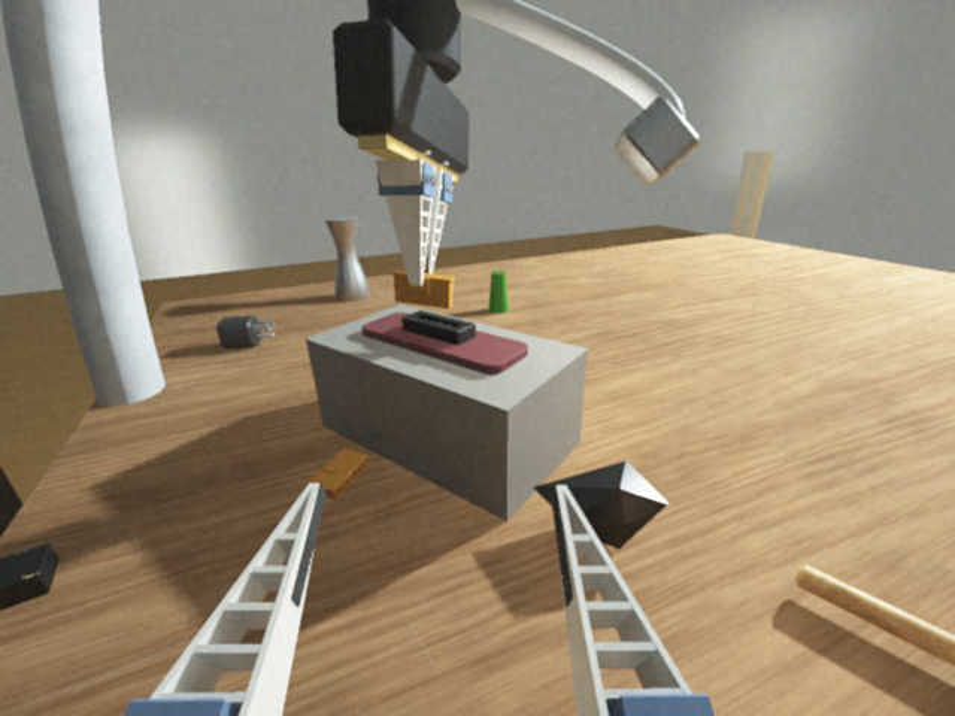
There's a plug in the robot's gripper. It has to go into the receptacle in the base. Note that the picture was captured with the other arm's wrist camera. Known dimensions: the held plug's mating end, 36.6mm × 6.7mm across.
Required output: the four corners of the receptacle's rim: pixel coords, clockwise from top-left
(412, 316), (420, 313), (463, 324), (456, 327)

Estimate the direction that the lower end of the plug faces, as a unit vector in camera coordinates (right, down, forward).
[-0.05, 0.87, 0.50]

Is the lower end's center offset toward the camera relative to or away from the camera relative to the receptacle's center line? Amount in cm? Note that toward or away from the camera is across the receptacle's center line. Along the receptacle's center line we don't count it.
Hard to tell from this view: probably between 0.20 cm away and 1.50 cm away. A closer look or another angle would help.

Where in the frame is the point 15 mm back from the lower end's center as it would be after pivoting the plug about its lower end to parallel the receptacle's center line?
(421, 280)

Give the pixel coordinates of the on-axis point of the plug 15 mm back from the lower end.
(423, 281)

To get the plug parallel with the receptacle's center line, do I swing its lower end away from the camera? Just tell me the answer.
no

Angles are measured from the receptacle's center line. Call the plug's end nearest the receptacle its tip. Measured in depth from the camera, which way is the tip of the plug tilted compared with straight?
Away from the camera

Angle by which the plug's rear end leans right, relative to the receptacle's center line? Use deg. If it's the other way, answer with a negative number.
4

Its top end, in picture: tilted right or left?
right

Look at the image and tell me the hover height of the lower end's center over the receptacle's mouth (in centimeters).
0.92 cm

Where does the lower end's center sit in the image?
(423, 303)

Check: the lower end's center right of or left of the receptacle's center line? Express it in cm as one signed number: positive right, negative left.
-0.81

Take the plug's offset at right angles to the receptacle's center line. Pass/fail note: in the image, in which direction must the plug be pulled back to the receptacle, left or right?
Right

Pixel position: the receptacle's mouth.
(437, 320)

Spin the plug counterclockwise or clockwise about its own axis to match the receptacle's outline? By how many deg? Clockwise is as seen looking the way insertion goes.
clockwise, 24°

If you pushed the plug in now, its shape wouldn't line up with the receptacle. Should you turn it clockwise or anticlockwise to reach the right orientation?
Turn it clockwise.

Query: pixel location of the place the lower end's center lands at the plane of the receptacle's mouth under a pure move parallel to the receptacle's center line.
(424, 317)

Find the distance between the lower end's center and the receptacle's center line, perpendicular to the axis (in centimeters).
1.09 cm
